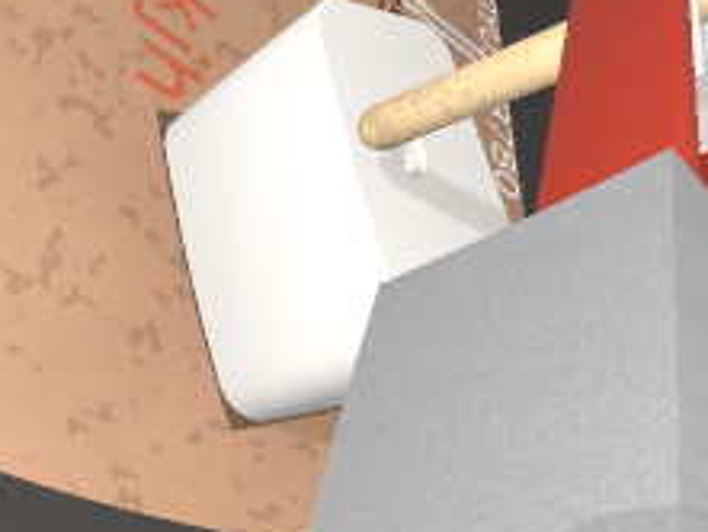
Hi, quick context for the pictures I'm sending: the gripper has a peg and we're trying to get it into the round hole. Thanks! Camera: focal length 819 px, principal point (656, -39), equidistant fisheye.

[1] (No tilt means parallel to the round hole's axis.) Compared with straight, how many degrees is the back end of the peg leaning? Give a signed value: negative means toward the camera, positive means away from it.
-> -3°
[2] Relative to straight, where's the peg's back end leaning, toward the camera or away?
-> It's leaning toward the camera.
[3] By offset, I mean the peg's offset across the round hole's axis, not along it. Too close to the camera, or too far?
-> Too close.
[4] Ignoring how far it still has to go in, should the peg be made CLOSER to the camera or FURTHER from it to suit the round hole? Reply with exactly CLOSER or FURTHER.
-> FURTHER
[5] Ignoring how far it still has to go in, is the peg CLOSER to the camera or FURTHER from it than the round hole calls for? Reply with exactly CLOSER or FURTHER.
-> CLOSER
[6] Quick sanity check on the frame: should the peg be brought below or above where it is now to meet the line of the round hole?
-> Below
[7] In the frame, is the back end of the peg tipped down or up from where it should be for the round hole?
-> down
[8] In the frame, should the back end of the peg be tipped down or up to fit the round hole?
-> up
